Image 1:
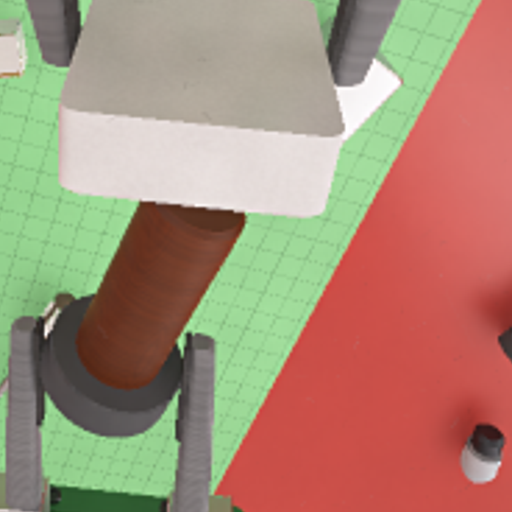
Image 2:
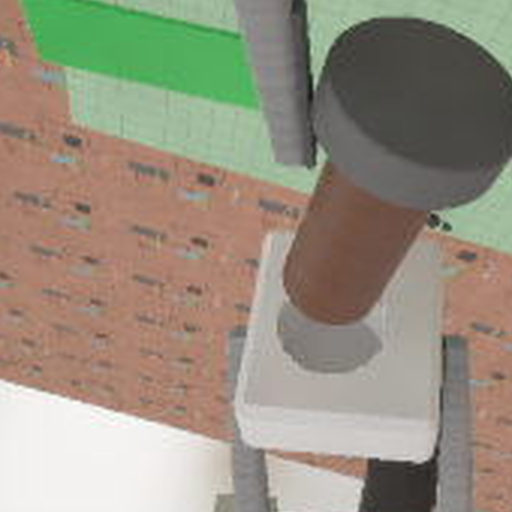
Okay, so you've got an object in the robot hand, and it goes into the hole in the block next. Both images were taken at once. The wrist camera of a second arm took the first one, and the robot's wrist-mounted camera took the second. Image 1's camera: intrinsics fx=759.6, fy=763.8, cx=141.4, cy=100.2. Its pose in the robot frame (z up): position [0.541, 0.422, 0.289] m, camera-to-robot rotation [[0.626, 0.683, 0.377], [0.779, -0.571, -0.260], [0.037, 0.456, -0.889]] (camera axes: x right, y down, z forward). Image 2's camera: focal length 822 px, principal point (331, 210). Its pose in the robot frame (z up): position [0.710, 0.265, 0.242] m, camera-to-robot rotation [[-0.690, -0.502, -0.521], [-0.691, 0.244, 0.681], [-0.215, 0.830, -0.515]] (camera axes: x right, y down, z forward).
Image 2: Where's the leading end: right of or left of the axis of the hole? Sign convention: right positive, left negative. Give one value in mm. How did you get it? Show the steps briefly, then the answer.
Leading end at (329, 283), hole at (332, 323)
Gap along the axis ≈ 15.0 mm
Pushed straight in, it lands at (331, 321)
Its miss has a component of 1.3 px left
Scale that way ≈ 4.61 px/mm
Offset = 1.3 / 4.61 = 0.3 mm
Answer: -0.3
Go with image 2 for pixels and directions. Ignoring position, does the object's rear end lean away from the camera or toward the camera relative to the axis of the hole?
Toward
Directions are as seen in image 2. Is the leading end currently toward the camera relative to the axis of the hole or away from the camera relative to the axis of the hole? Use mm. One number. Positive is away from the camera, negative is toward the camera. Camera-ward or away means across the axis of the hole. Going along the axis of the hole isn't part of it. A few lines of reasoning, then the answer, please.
Image 2: leading end at (329, 283), hole at (332, 323)
Image 1: leading end at (200, 197), hole at (206, 134)
Let g be the gap along the axis, d the offset away from image 2's camera, and s the offset to the right in image 2
s ≈ -0.3 mm
In image 2 it looks 8.0 mm out along the axis: 0.5 g + 0.87 d = 8.0
In image 1 it looks 12.0 mm out along the axis: 0.83 g - 0.56 d - 0.05 s = 12.0
Solving: g = 14.9 mm, d = 0.6 mm
Answer: +0.6
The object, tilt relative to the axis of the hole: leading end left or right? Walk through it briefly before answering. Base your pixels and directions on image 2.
Leading end at (329, 283)
50 mm back along its center line: (411, 121)
If it were straight, that would be at (321, 109)
The difference has a component of 90.0 px right
At about 6.44 px/mm, that's 90.0 / 6.44 = 14.0 mm
Its rear end leans asin(14.0 / 50) = 16° that way, so its leading end points left
Answer: Left
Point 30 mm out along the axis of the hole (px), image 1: (190, 256)
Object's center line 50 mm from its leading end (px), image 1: (115, 354)
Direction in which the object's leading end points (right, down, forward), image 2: [-0.26, 0.57, 0.78]
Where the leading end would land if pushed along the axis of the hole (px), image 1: (208, 132)
